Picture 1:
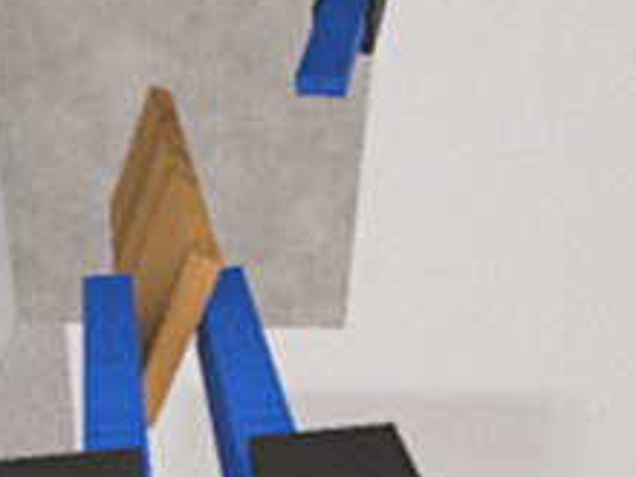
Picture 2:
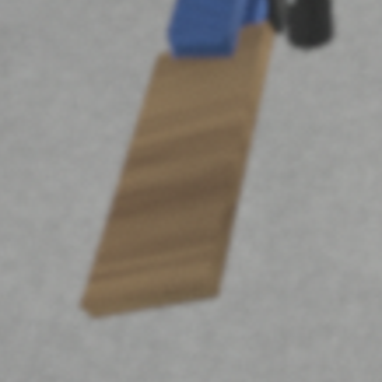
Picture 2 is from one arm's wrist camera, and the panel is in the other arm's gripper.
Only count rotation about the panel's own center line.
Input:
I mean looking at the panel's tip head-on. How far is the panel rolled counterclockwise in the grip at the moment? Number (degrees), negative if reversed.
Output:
20
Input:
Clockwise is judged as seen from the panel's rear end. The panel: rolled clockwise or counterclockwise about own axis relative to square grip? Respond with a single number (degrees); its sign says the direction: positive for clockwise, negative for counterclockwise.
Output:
20
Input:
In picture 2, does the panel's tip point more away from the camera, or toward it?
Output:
toward
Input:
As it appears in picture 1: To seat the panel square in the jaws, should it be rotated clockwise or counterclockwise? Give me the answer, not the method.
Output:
counterclockwise
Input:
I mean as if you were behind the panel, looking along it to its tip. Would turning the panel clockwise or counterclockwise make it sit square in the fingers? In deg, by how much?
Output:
counterclockwise, 20 degrees
